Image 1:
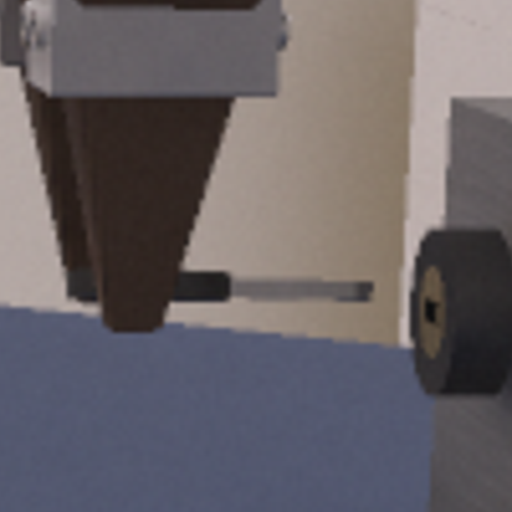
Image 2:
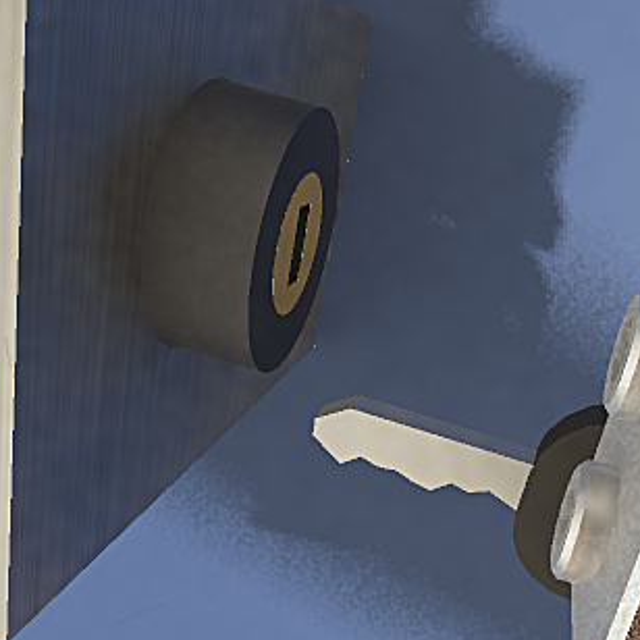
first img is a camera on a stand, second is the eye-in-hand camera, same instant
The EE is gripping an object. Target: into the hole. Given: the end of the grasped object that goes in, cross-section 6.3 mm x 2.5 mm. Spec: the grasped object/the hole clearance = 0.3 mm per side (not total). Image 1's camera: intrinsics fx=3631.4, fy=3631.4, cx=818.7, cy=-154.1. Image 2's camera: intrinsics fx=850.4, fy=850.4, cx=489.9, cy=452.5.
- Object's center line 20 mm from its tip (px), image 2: [525, 484]
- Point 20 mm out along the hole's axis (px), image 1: [285, 312]
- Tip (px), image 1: [370, 291]
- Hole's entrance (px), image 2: [298, 245]
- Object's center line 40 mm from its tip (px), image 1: [78, 284]
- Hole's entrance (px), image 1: [432, 312]
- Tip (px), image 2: [318, 420]
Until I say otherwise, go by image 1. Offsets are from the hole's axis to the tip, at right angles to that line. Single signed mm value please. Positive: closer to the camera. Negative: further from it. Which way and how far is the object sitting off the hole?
-15.0
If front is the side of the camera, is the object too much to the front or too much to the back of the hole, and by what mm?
Too much to the back, 15.0 mm.
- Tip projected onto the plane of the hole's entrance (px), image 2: [270, 406]
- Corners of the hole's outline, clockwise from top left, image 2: [299, 207], [310, 202], [297, 280], [286, 287]
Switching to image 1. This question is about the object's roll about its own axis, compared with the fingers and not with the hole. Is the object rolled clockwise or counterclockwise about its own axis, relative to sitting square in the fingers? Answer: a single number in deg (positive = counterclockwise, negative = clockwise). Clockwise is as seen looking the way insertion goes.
11
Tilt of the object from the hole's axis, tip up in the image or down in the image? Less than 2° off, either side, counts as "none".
none
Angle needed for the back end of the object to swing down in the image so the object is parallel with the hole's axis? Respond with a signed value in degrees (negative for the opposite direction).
2
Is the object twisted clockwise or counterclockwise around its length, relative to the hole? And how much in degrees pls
Counterclockwise, 11°
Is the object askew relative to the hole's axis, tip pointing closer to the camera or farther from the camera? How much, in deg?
Closer, 1°
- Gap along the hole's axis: 4.6 mm
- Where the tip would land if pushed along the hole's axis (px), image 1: [403, 291]
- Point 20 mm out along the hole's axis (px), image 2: [522, 308]
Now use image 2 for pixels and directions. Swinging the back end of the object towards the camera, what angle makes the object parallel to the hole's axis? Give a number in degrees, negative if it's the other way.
-1
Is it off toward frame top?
No
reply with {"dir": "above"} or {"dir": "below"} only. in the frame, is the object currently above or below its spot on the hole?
{"dir": "below"}
